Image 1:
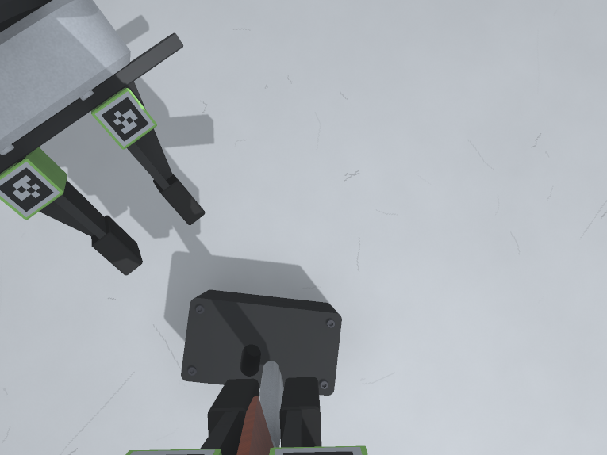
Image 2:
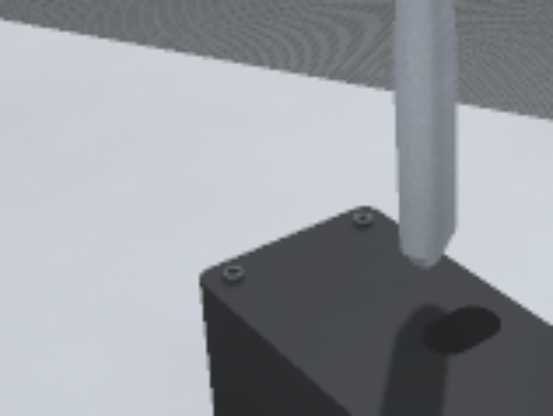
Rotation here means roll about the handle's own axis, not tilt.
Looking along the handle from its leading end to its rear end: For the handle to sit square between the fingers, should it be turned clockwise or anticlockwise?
Anticlockwise
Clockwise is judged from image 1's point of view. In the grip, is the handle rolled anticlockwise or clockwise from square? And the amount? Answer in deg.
16° anticlockwise
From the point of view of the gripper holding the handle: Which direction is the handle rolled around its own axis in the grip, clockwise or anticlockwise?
Anticlockwise
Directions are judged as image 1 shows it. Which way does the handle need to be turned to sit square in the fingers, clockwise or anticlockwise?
Clockwise
